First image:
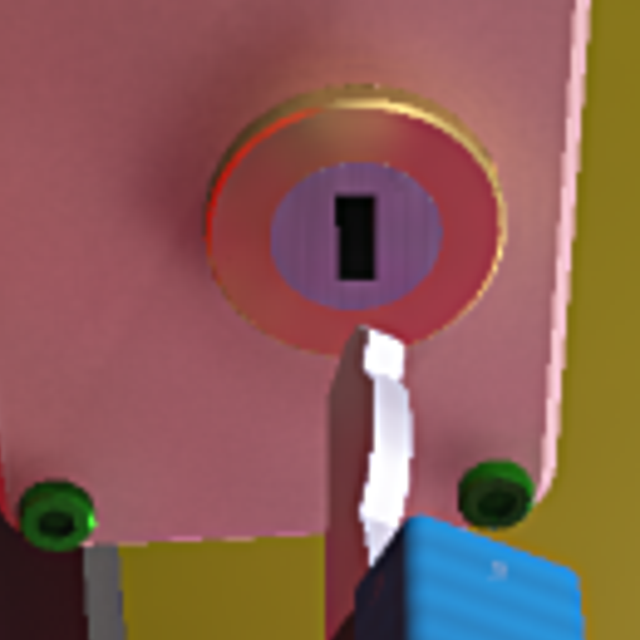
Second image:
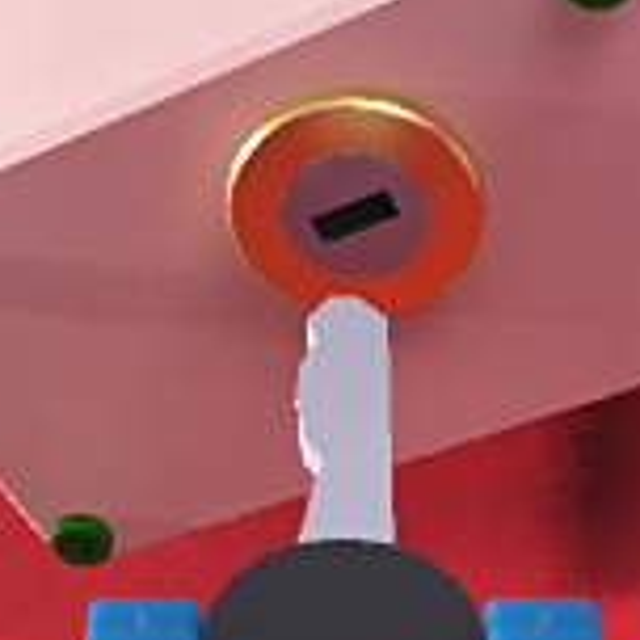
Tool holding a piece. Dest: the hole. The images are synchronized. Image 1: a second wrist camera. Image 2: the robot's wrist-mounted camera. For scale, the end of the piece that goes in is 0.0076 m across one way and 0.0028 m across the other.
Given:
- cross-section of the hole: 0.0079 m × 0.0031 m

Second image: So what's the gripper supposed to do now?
Tilt the piece's back end 5 degrees left, pivoting on its tip. Roll it 27 degrees counterclockwise, as seen from its back end. Then slide it straight in.
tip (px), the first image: (367, 341)
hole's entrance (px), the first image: (356, 237)
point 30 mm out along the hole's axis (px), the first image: (383, 482)
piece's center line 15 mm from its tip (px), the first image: (368, 480)
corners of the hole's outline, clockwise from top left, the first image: (335, 194), (376, 193), (376, 279), (336, 281)
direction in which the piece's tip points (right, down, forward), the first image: [0.00, -0.75, 0.66]
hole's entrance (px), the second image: (354, 217)
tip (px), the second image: (342, 309)
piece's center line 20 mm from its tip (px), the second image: (342, 470)
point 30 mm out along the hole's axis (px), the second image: (325, 434)
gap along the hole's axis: 13.7 mm
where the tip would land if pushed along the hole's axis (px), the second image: (355, 216)
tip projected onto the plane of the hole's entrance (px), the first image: (356, 238)
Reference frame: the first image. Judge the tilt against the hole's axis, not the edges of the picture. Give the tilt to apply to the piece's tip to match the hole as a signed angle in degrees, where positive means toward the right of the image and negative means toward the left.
-4°
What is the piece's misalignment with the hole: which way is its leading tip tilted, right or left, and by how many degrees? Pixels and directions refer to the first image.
Right, 4 degrees
